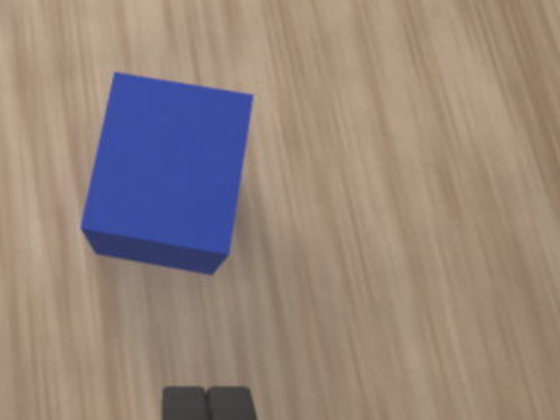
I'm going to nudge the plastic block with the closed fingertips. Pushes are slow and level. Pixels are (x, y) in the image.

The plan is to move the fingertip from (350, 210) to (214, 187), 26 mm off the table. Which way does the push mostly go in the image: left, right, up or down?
left

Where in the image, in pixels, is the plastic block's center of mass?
(167, 181)

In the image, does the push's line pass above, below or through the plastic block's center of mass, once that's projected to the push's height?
Through it

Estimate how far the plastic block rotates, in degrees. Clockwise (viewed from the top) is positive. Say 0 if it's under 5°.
0
